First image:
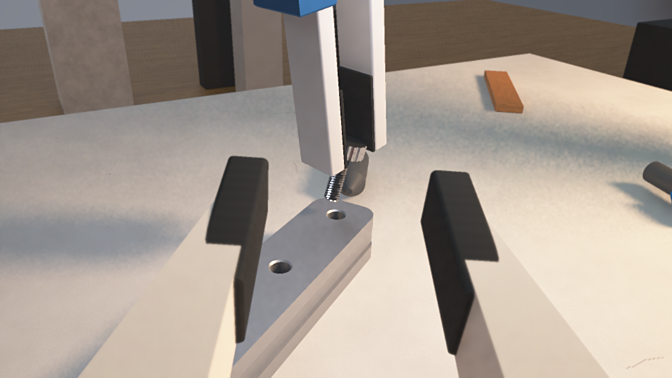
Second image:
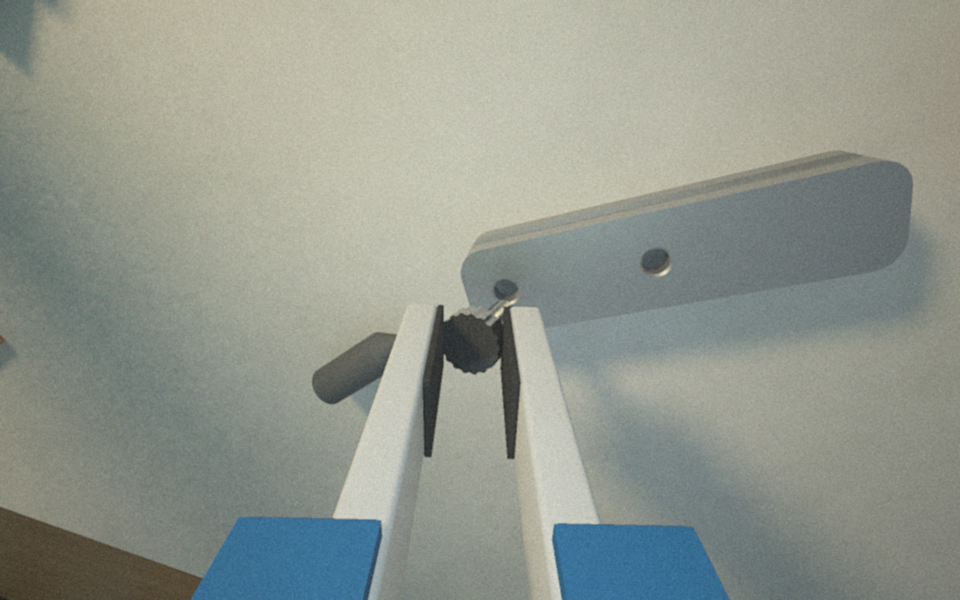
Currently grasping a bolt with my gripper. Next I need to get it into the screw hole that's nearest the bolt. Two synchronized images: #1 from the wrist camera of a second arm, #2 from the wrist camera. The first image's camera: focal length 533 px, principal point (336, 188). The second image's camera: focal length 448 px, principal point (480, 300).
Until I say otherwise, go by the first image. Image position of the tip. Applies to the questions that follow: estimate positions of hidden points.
(331, 198)
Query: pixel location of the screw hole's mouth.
(336, 214)
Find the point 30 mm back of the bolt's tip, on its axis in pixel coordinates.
(347, 143)
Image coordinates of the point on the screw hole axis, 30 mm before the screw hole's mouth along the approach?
(337, 160)
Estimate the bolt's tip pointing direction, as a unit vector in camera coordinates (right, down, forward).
[-0.26, 0.90, 0.35]
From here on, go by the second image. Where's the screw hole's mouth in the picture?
(506, 291)
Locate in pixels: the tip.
(504, 310)
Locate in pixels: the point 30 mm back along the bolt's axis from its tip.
(470, 342)
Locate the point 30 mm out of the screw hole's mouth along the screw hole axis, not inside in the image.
(495, 331)
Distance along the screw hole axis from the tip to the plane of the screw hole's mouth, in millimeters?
7.8 mm
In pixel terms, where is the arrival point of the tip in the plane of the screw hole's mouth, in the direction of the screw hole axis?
(506, 301)
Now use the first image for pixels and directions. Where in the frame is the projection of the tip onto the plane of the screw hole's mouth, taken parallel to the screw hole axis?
(330, 212)
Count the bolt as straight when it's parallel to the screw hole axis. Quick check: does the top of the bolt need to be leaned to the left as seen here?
Yes.
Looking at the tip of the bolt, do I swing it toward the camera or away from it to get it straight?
Away
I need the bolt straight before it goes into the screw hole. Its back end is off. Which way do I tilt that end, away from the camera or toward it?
Toward the camera.
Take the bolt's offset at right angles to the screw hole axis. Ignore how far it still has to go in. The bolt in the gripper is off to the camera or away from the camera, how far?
Away from the camera, 2.2 mm.
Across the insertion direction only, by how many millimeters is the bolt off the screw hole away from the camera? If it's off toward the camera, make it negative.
+2.2 mm
